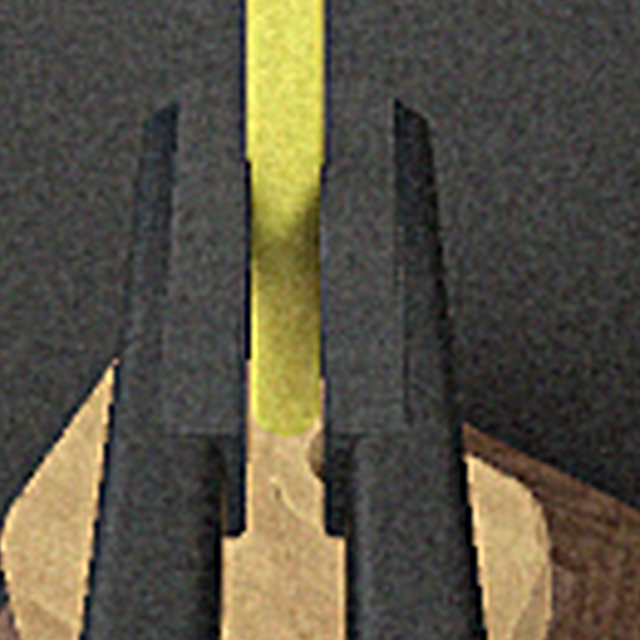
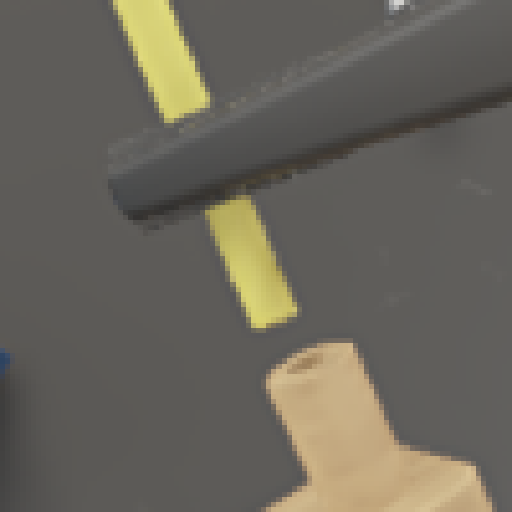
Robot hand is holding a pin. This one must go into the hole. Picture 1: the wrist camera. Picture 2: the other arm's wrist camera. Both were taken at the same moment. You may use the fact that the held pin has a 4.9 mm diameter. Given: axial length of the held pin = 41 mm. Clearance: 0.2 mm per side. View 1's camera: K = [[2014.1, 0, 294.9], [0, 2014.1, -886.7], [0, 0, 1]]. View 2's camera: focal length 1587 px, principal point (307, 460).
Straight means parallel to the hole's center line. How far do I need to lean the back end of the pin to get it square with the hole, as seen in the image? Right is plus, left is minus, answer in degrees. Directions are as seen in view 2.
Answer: -2°
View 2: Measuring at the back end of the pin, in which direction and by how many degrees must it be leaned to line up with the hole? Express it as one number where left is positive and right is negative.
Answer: +2°
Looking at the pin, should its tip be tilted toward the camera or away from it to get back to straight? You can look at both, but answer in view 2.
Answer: away
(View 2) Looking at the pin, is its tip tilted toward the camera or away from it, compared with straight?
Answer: toward
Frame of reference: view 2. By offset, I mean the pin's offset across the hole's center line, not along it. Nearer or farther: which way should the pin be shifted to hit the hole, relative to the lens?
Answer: Farther
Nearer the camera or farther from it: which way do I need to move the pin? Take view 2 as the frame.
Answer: Farther from it.
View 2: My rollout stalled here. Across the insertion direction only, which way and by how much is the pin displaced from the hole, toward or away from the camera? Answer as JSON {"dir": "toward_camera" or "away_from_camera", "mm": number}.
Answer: {"dir": "toward_camera", "mm": 4}
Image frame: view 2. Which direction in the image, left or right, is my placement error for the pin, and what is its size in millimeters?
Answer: Left, 1 mm
